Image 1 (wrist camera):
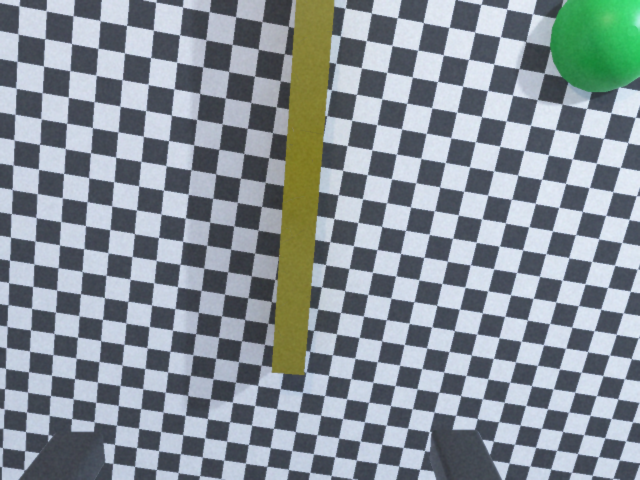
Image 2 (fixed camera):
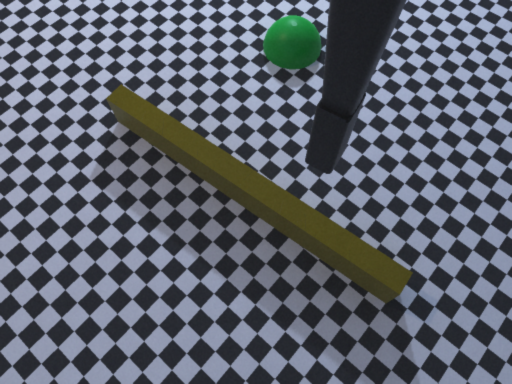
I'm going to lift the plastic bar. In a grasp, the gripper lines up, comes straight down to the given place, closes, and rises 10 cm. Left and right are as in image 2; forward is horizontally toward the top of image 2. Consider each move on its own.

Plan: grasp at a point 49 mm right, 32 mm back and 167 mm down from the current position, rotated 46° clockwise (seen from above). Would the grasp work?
No.

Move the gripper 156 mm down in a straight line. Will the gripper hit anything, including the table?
No.

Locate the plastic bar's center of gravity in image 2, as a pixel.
[244, 186]

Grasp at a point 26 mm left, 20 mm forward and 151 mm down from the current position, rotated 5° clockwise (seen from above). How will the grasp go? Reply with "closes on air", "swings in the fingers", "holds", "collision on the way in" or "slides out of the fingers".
holds

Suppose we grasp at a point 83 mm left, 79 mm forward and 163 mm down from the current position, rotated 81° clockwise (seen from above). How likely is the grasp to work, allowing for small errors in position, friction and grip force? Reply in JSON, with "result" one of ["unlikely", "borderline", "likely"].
{"result": "unlikely"}

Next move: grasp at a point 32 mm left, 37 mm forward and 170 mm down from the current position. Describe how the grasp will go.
It's held firmly, and lifts cleanly.

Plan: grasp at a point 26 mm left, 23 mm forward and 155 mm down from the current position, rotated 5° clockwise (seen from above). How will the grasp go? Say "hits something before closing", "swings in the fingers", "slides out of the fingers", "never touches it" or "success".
success

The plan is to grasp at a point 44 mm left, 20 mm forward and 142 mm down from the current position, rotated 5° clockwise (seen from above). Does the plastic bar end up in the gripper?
No.

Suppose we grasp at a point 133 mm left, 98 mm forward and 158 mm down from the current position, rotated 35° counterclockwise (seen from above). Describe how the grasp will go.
It swings in the fingers, since they grip too far from its center of mass.

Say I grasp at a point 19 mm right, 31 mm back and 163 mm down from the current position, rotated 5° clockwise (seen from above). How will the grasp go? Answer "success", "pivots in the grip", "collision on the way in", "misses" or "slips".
success

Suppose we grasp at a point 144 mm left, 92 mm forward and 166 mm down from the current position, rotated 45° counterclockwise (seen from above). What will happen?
A finger catches its edge, and pushes it aside.

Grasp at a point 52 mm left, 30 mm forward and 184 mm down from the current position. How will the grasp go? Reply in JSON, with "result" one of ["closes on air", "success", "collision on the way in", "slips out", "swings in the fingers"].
{"result": "collision on the way in"}
